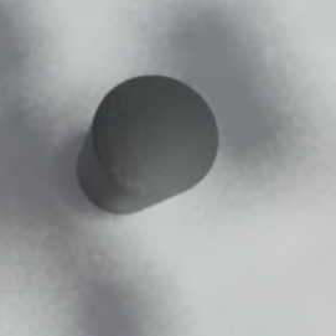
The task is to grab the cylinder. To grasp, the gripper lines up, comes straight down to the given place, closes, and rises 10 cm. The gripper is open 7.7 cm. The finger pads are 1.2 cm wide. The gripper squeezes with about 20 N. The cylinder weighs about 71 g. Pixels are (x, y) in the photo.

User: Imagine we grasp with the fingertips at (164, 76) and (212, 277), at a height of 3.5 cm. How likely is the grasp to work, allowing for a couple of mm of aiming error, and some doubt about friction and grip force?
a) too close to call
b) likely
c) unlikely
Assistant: a
